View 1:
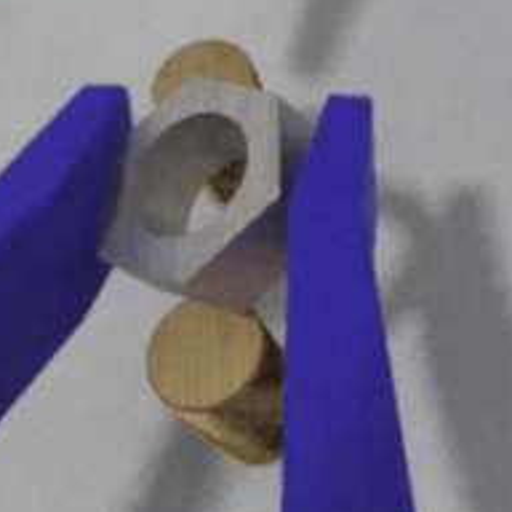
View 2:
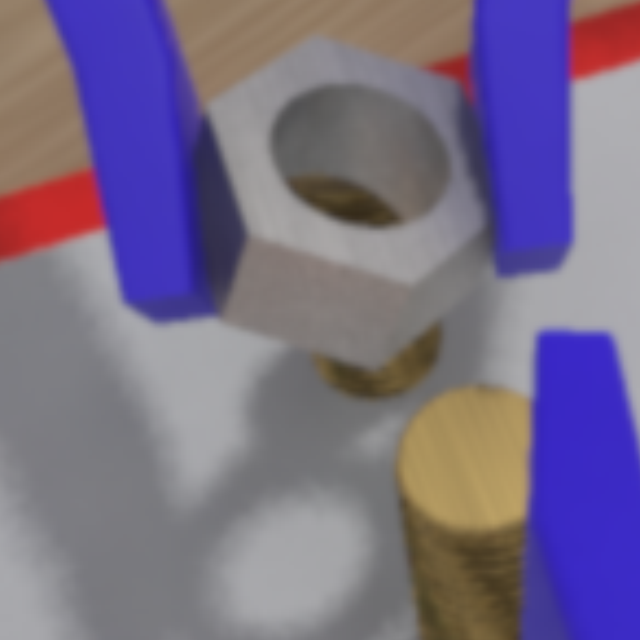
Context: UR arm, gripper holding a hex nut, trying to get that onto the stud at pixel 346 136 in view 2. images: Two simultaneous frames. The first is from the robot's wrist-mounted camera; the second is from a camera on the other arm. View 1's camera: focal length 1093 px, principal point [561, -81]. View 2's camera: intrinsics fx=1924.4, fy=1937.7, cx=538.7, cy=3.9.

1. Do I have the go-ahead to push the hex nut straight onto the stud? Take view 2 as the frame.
No. Swing the hex nut's top 18.7 degrees left, pivoting on its lower end. Shift the hex nut 2.6 mm right and 12.8 mm away from the camera. Then push it straight on.
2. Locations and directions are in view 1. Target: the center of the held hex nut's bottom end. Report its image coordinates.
[243, 211]
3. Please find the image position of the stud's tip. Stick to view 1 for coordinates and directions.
[204, 349]
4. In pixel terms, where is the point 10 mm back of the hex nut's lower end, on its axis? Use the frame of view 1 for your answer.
[189, 173]
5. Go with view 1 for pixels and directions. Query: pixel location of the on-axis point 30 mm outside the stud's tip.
[112, 244]
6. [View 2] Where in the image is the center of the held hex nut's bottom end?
[328, 244]
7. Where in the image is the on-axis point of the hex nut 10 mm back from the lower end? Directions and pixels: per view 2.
[360, 155]
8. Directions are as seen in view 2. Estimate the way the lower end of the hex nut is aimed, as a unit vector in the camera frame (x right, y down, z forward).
[-0.30, 0.69, 0.66]
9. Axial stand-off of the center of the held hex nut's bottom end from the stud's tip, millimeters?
3.6 mm
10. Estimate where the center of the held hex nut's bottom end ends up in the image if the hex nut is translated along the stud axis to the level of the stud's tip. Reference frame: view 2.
[333, 274]
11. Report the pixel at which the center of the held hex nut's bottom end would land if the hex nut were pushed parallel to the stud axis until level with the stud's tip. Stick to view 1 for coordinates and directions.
[250, 224]
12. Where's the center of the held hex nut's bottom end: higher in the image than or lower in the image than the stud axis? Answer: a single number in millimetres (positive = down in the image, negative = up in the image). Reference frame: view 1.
-12.8
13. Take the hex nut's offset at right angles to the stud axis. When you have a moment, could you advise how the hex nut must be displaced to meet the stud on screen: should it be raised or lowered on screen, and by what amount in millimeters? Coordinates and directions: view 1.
Lowered, 12.8 mm
